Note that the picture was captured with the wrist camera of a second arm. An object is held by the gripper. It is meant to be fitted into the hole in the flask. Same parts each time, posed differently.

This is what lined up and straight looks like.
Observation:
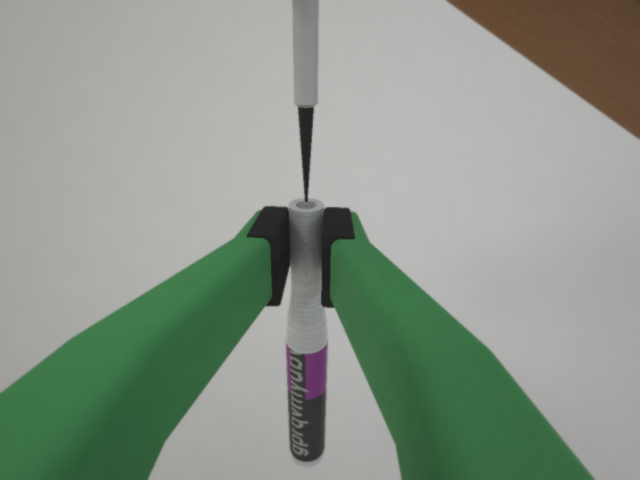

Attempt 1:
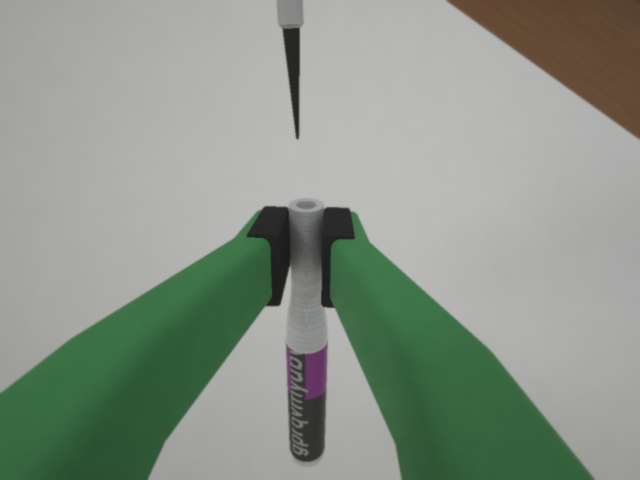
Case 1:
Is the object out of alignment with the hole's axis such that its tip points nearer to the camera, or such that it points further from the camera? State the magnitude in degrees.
0 deg
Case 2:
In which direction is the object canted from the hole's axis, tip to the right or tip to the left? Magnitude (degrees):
right, 3 deg
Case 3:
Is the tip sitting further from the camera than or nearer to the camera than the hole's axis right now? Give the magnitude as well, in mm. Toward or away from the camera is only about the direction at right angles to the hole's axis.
further, 1.3 mm

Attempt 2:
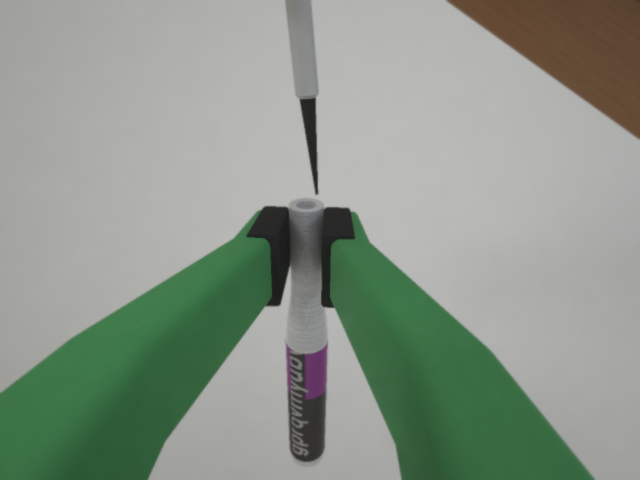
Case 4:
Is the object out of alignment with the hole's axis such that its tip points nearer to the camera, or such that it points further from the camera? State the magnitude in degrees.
nearer, 2 deg
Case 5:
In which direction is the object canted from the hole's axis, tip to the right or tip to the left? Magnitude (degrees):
right, 6 deg
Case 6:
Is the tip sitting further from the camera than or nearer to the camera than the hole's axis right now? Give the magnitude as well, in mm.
further, 0.9 mm

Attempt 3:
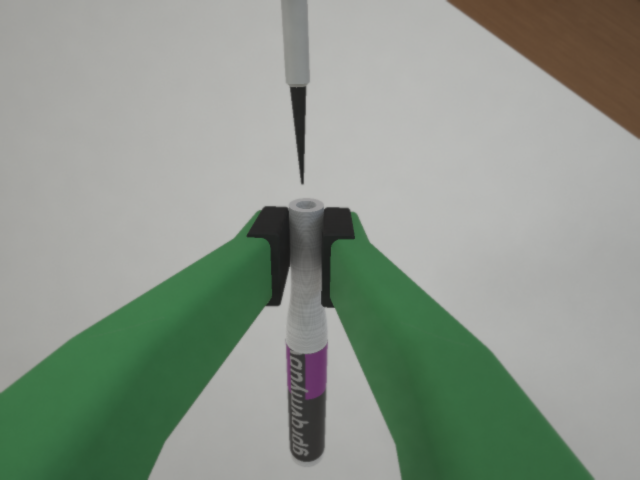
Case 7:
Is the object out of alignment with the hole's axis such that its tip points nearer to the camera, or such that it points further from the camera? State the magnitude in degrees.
further, 2 deg
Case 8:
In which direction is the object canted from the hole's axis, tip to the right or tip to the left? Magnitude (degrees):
right, 2 deg
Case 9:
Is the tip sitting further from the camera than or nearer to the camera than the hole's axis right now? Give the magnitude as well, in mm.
further, 1.2 mm

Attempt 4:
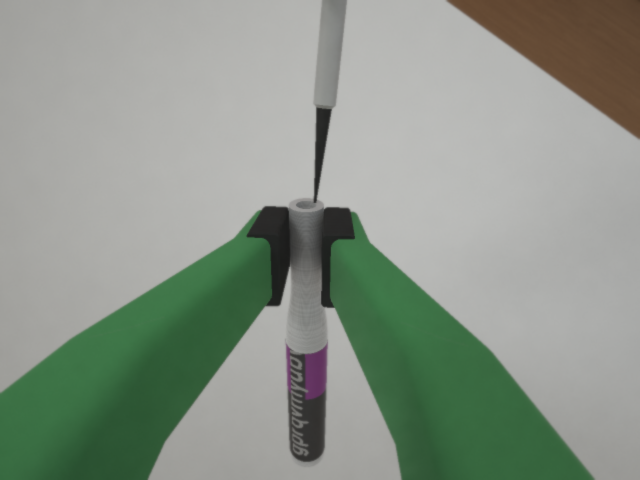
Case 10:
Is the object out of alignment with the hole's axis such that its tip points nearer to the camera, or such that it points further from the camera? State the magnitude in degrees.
nearer, 5 deg
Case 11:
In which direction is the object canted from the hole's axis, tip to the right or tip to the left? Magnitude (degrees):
left, 5 deg
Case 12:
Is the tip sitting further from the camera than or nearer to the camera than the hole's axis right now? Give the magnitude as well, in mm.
further, 1.4 mm

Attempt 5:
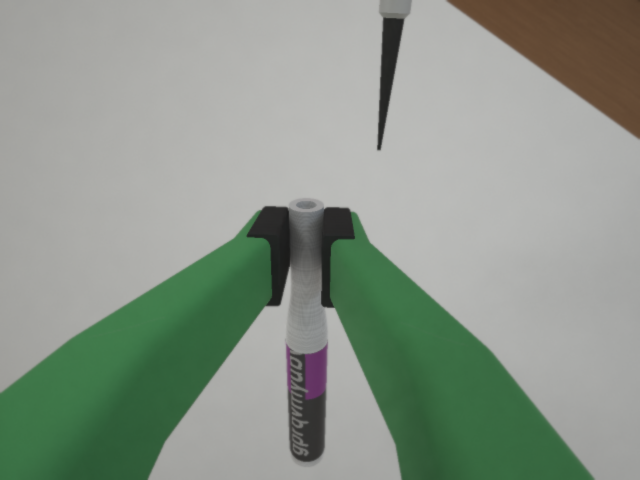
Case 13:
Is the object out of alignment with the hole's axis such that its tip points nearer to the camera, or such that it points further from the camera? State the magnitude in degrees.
further, 1 deg
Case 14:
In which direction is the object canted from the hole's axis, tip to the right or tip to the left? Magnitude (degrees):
left, 2 deg
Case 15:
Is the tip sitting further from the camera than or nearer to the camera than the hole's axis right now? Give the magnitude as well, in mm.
nearer, 18.3 mm

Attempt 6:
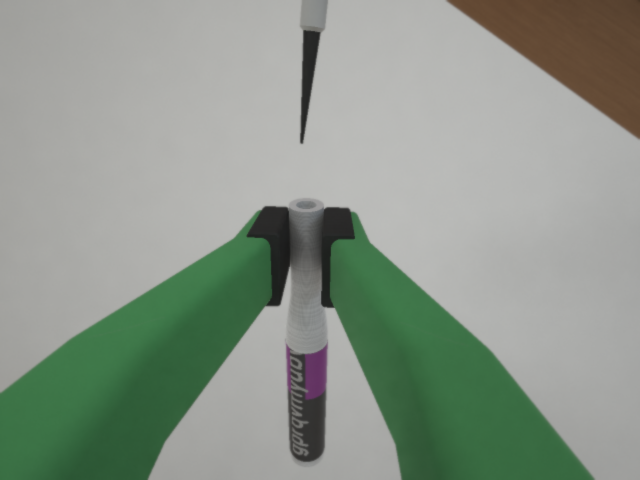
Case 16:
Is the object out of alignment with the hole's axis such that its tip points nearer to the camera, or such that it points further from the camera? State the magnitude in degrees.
nearer, 6 deg
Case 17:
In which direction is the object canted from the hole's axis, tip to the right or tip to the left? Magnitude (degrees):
left, 6 deg
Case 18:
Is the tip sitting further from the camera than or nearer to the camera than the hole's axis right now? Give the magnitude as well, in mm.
nearer, 1.8 mm

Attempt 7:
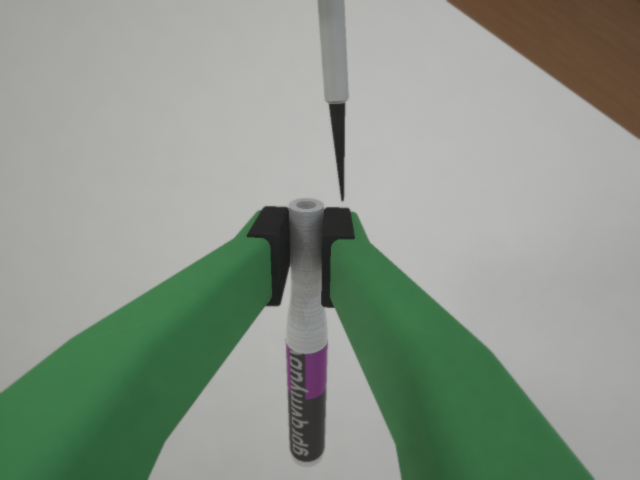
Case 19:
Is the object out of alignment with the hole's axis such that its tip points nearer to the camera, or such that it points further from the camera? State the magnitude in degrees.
nearer, 1 deg
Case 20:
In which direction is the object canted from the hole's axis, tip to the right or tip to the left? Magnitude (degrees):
right, 5 deg
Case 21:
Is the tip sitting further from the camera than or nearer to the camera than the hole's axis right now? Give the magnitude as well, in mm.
nearer, 2.5 mm
